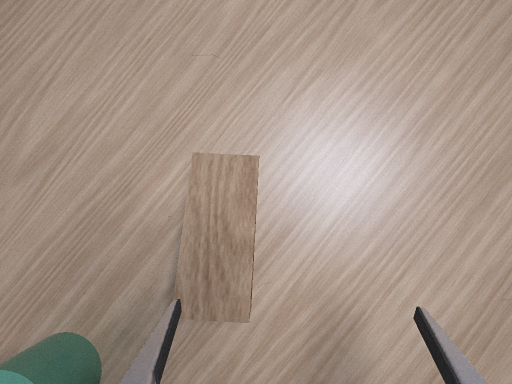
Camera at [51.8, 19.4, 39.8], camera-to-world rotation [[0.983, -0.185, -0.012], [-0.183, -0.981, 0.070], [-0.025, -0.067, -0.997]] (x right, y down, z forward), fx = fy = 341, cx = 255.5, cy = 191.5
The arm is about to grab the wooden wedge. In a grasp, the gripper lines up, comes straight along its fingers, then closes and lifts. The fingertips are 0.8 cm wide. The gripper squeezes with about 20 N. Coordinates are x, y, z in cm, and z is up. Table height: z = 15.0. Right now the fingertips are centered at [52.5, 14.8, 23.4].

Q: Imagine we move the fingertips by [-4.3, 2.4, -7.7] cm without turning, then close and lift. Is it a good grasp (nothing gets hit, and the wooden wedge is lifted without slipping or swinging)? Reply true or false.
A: true

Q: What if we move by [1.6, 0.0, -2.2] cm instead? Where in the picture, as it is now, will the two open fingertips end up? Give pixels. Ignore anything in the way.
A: [220, 288] and [426, 294]

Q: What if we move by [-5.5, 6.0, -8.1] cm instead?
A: [120, 205] and [271, 208]

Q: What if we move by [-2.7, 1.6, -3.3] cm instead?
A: [144, 270] and [335, 275]
